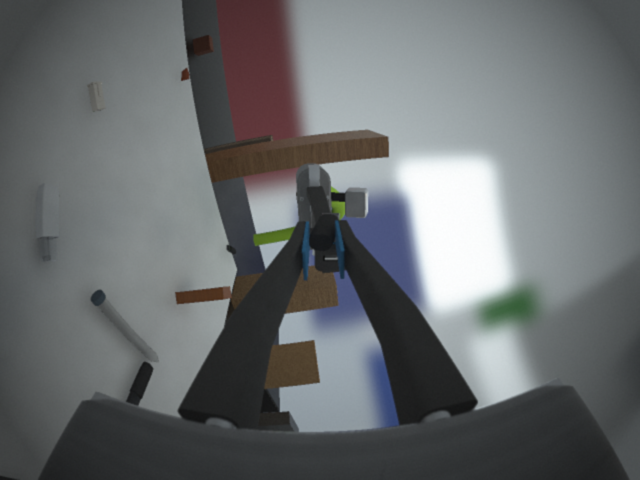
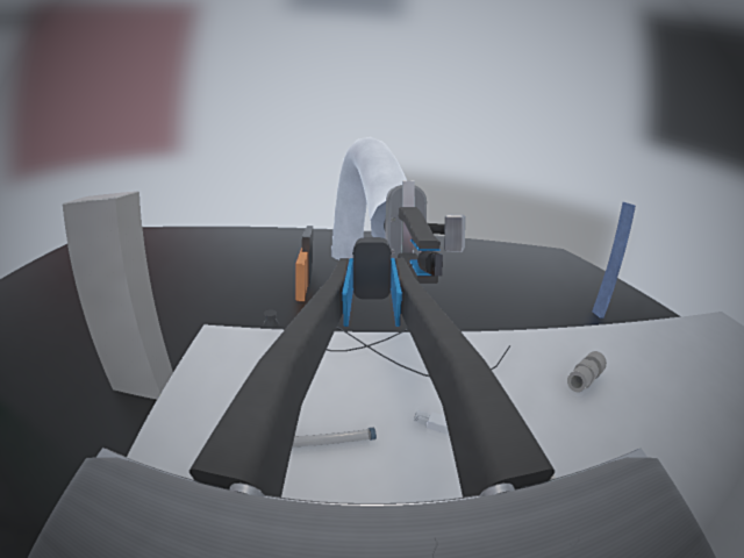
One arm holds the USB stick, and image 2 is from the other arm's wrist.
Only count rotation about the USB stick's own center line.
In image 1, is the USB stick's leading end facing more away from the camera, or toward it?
Away
